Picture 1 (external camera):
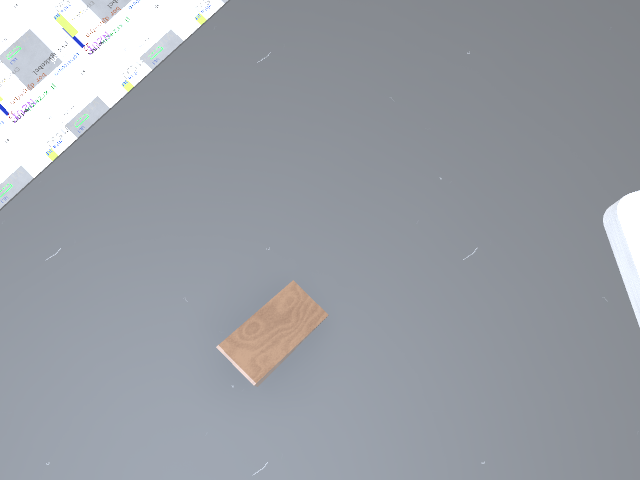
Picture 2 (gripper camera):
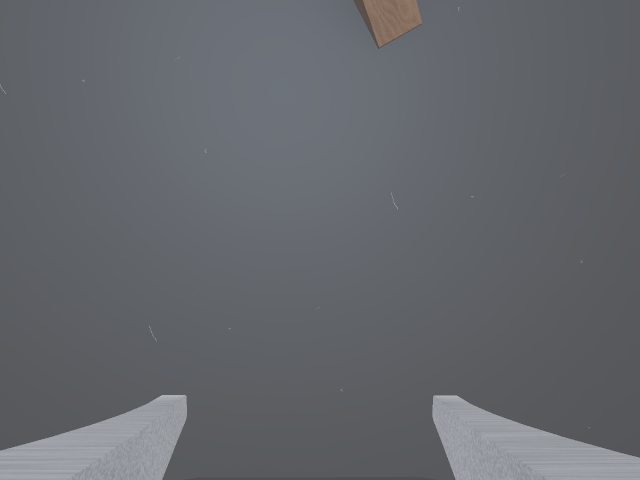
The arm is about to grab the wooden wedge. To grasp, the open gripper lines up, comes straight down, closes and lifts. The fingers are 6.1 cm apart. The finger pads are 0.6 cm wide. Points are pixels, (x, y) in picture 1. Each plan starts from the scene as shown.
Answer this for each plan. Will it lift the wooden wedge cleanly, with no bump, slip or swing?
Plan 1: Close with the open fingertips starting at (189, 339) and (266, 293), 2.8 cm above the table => No.
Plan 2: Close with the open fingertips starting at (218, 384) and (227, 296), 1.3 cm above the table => No.
